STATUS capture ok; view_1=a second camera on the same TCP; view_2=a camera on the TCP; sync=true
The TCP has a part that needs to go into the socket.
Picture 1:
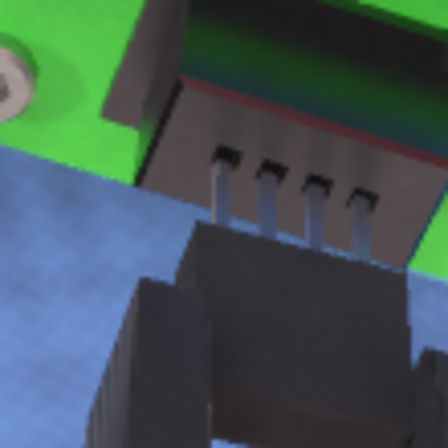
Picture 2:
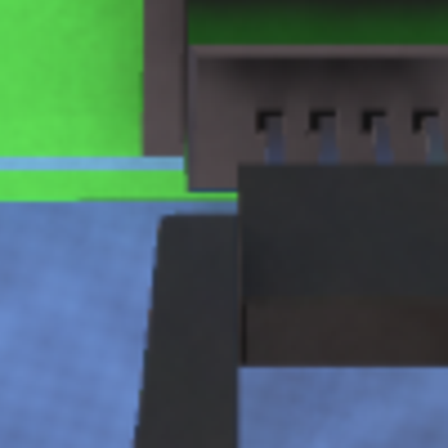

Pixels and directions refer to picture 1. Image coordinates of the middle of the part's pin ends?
(290, 184)
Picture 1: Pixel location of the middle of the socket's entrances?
(294, 179)
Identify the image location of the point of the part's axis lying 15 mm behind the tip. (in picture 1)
(292, 378)
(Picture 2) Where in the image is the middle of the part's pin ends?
(353, 123)
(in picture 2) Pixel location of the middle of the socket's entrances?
(349, 122)
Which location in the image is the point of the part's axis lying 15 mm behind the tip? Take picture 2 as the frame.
(365, 287)
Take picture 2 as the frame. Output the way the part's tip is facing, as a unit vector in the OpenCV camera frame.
[0.00, -0.44, 0.90]
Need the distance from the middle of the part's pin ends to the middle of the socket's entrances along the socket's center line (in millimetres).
0 mm
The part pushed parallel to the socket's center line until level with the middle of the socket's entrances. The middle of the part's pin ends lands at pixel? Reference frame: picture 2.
(352, 120)
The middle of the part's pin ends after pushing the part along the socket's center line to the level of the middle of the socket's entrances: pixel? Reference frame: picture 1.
(291, 180)
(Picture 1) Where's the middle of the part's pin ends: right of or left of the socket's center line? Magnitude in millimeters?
0 mm
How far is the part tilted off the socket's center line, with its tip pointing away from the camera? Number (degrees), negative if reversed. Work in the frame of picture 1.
1
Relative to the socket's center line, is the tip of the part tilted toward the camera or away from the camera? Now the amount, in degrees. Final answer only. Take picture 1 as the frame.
Away, 1°
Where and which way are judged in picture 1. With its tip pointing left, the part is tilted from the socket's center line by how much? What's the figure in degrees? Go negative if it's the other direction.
3
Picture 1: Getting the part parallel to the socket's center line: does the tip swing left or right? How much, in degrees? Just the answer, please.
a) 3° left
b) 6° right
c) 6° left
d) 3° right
d
